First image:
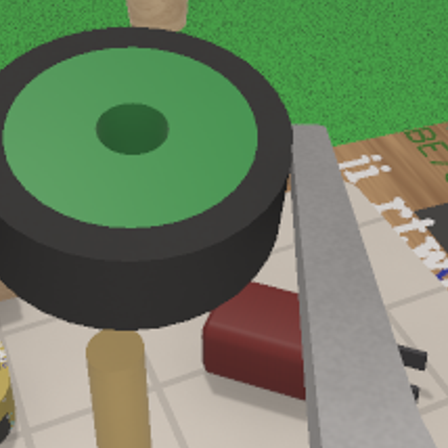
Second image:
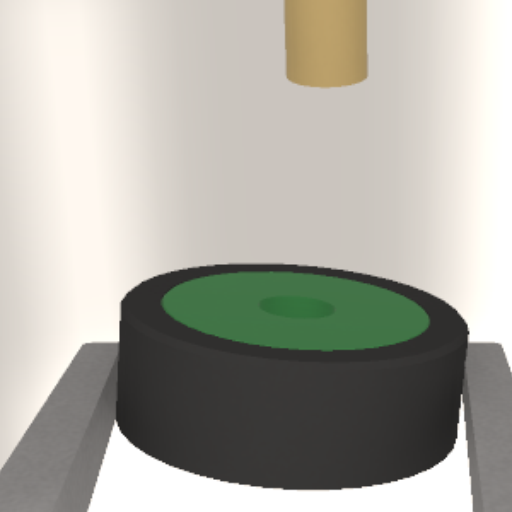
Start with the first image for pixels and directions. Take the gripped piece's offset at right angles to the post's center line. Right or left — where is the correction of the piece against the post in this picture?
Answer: Left
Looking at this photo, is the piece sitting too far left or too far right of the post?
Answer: It's sitting too far right.
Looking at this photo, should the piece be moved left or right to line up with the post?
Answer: It should be moved left.
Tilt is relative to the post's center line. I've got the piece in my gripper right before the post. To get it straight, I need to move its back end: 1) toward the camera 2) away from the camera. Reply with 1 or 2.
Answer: 2
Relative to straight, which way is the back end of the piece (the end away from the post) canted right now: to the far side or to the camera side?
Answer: Camera side
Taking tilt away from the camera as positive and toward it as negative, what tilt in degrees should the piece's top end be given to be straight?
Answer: +11°
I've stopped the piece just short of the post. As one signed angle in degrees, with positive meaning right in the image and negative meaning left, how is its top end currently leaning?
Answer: 3°
